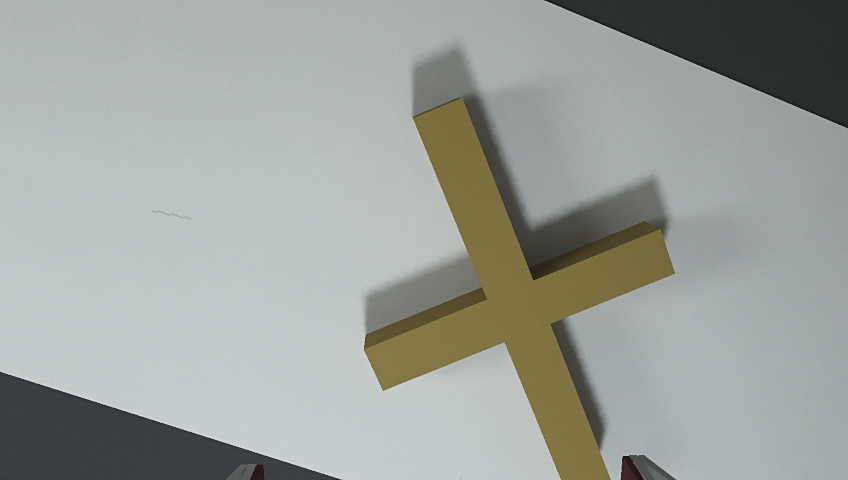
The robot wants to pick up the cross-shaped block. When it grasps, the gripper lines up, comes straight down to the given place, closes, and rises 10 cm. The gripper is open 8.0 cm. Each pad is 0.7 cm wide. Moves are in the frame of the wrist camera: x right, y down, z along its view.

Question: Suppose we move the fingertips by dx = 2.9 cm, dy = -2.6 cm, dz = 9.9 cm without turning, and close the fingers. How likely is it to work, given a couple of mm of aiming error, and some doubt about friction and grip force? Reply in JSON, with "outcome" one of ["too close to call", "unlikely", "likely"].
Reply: {"outcome": "likely"}

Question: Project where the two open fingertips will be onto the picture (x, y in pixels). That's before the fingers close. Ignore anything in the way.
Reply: (407, 312) and (619, 309)

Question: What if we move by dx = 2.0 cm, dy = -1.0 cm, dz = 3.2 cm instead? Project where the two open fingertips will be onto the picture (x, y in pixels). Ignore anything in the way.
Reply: (365, 400) and (656, 394)

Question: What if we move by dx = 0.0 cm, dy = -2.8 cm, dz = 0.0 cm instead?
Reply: (264, 350) and (620, 345)

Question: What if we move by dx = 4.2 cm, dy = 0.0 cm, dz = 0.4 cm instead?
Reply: (451, 471) and (793, 463)
